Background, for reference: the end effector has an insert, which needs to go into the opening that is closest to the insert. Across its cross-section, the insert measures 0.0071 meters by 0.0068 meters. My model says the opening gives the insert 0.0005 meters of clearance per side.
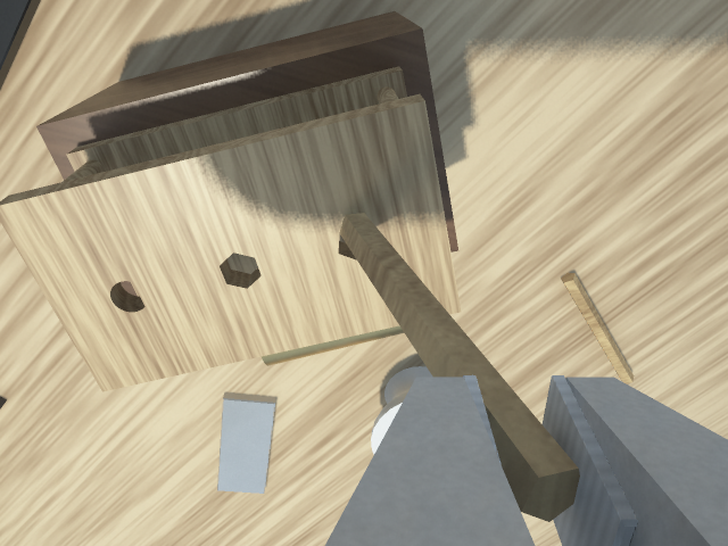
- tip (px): (354, 226)
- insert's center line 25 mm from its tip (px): (389, 273)
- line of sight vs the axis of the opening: 26 deg
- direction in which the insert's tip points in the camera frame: [-0.27, -0.41, 0.87]
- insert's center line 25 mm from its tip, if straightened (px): (361, 282)
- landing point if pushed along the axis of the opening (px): (354, 223)
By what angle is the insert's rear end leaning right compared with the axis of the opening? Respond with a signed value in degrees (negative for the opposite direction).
+12
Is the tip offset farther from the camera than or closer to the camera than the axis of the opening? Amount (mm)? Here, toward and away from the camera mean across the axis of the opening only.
5 mm closer
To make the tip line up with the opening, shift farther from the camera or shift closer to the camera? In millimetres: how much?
5 mm farther
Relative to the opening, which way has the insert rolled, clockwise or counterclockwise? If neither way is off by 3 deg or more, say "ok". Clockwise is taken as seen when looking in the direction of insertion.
clockwise
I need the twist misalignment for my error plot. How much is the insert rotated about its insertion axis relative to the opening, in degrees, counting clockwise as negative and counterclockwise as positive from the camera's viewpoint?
-13°
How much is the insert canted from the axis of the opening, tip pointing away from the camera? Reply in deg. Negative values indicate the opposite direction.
+2
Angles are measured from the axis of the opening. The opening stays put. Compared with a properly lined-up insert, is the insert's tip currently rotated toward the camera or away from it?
The tip is rotated 2° away from the camera.
